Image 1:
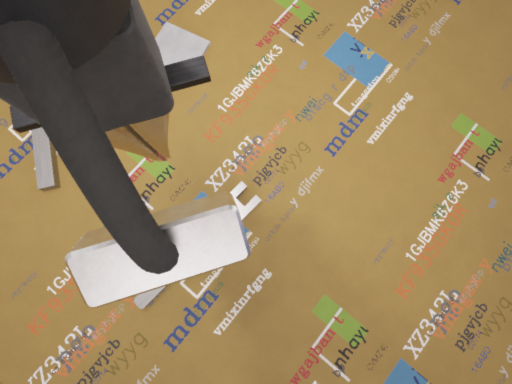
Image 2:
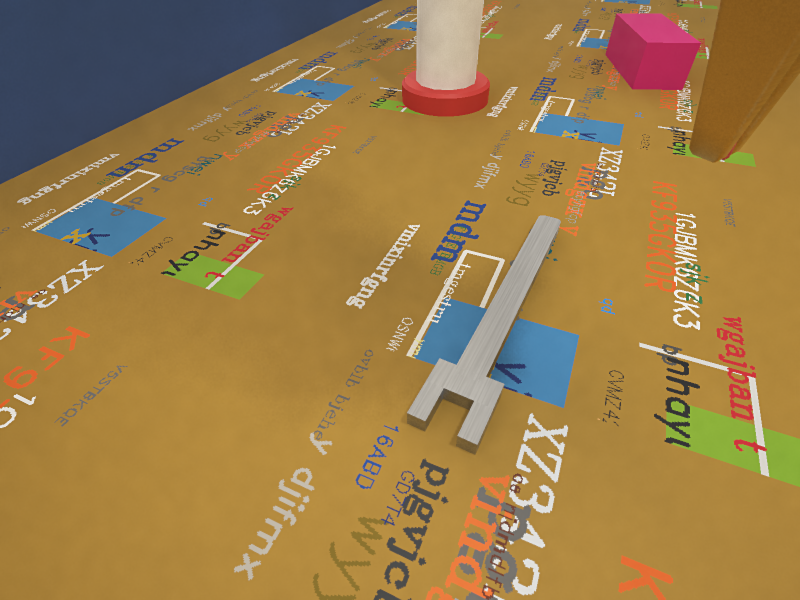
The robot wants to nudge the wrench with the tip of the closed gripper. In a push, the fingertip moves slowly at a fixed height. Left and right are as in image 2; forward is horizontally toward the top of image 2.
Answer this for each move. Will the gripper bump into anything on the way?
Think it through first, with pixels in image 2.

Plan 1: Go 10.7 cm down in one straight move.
Path of the gripper's tip: (711, 153) to (598, 386)
Height above the table: 12.1 cm to 1.4 cm
Nothing is in the way.
Answer: No.
